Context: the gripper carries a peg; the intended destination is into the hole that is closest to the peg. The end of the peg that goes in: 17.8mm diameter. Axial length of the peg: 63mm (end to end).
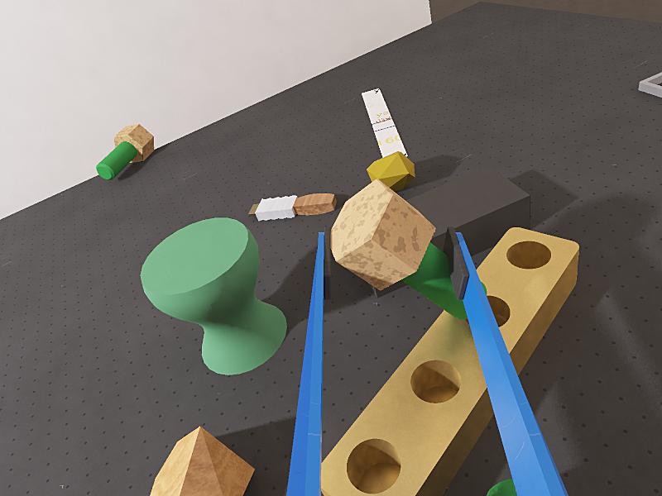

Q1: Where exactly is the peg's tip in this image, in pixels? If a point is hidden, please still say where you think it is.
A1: (471, 301)
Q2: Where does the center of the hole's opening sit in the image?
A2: (486, 312)
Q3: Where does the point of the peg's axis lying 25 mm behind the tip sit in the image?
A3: (429, 271)
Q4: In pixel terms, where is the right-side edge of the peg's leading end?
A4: (485, 295)
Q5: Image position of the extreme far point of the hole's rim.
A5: (484, 295)
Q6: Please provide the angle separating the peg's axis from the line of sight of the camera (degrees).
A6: 48
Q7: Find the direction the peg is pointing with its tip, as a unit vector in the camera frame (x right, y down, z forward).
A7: [0.75, 0.51, 0.42]
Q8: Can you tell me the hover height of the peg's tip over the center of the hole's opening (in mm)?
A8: 4.9
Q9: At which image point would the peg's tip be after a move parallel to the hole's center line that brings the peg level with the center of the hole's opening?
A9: (471, 309)
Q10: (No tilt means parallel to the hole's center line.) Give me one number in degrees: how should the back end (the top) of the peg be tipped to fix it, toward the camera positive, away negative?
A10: -6°
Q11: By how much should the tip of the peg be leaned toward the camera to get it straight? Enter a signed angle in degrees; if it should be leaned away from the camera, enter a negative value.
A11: 6°
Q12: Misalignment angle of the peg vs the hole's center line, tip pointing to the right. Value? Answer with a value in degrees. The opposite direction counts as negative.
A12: 33
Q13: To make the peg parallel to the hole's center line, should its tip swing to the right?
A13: No
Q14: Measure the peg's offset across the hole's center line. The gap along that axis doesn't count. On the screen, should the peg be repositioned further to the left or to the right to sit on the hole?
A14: It should be repositioned further to the right.
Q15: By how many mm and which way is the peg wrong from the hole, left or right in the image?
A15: 5.4 mm left
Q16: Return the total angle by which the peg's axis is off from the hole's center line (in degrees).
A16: 34
